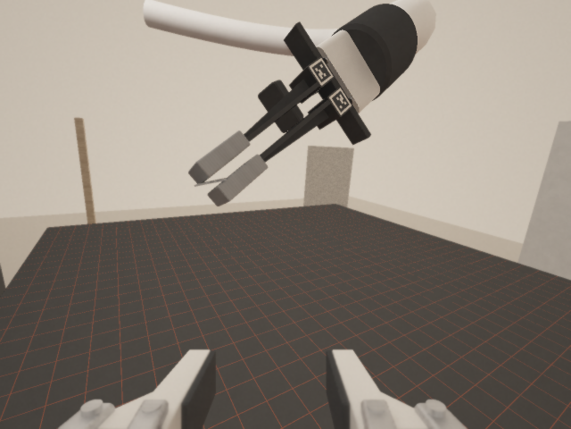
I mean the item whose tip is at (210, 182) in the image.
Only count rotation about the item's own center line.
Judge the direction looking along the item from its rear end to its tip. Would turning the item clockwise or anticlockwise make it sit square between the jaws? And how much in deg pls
clockwise, 27.3°
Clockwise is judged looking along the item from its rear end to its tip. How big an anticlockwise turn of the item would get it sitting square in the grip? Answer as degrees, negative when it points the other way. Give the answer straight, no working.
-27.3
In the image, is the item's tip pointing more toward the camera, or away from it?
toward
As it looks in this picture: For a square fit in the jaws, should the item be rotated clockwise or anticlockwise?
anticlockwise
